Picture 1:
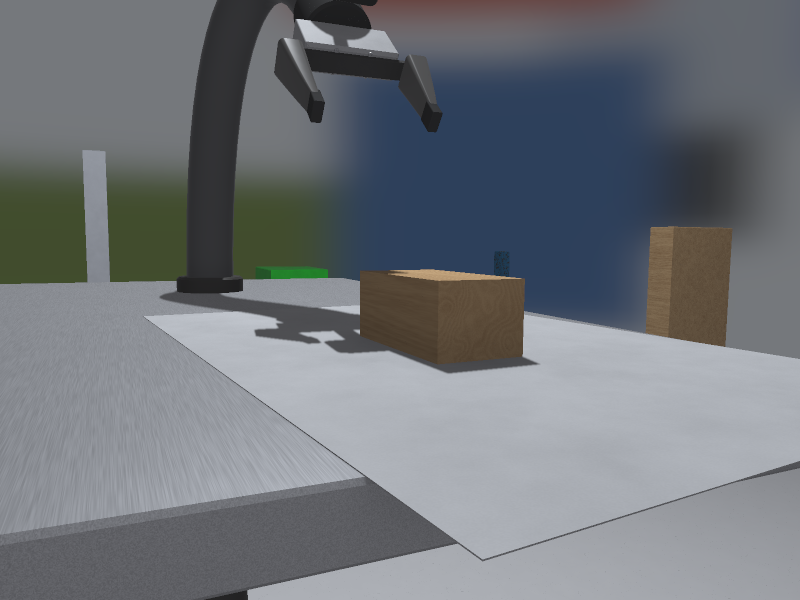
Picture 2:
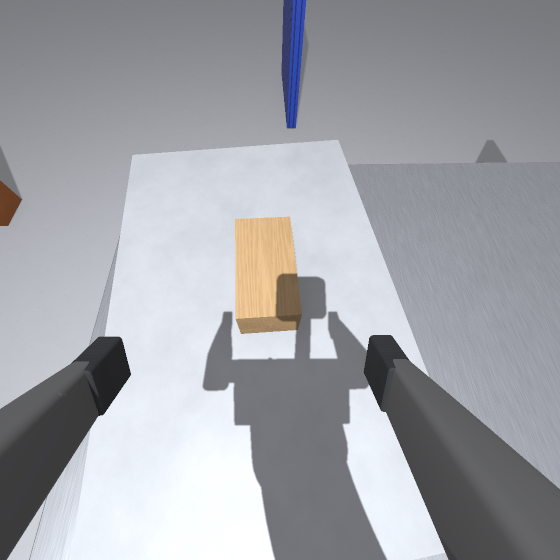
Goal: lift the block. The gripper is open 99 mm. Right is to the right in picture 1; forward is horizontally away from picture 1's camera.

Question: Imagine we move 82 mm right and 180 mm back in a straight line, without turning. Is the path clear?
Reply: Yes
